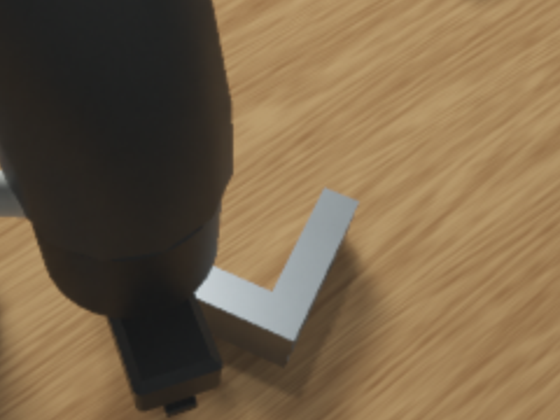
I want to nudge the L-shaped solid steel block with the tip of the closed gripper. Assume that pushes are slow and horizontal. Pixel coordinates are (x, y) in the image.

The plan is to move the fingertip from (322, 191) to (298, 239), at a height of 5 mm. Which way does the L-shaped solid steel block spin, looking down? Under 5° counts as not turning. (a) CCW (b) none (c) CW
b
